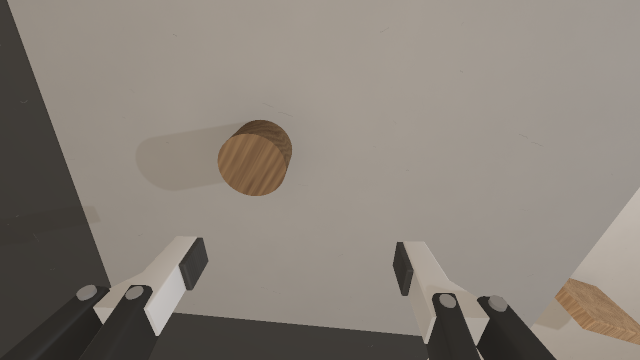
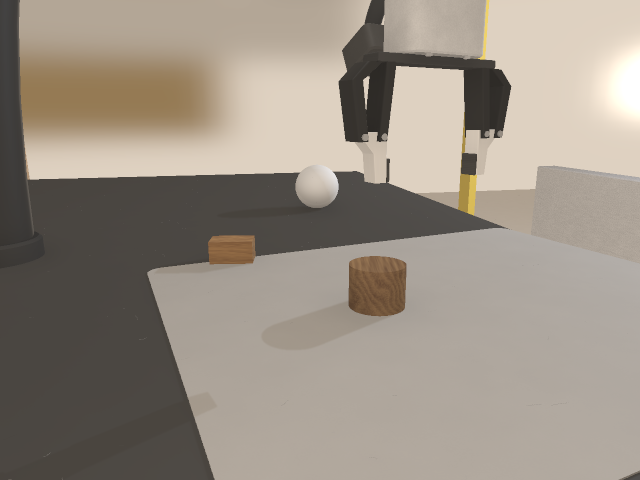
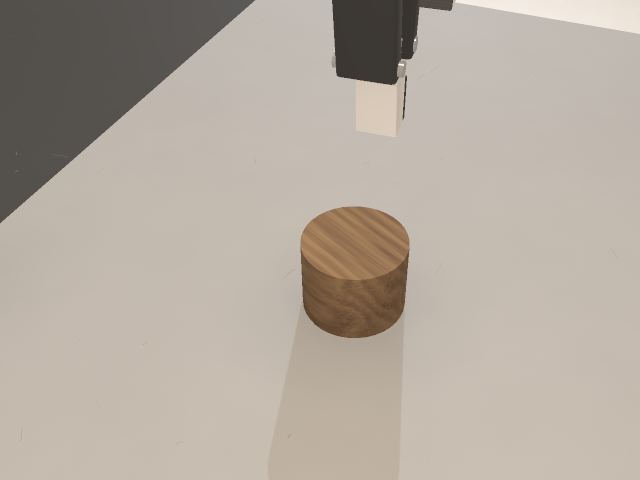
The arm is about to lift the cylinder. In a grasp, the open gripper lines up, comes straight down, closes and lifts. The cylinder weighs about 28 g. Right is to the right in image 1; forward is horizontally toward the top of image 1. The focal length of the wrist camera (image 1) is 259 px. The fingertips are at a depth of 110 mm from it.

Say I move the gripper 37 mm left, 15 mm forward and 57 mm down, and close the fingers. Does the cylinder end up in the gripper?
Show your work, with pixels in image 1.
Open fingertips: (179, 163) and (312, 165)
Their height above the table: 38 mm
Way in: clear.
Between the pads: nothing. They close 5 mm short of it.
Answer: No.

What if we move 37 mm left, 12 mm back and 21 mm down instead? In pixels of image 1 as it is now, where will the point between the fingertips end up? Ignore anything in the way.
(233, 238)

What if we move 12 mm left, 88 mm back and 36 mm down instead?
(292, 310)
